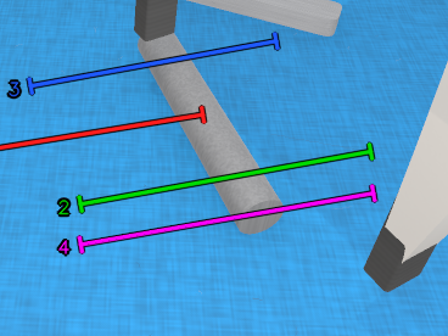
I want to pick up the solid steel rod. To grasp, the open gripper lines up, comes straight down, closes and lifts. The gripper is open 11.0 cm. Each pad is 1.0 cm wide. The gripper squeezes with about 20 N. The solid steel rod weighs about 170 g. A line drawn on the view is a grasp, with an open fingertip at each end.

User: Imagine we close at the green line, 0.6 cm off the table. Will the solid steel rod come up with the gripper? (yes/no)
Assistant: yes
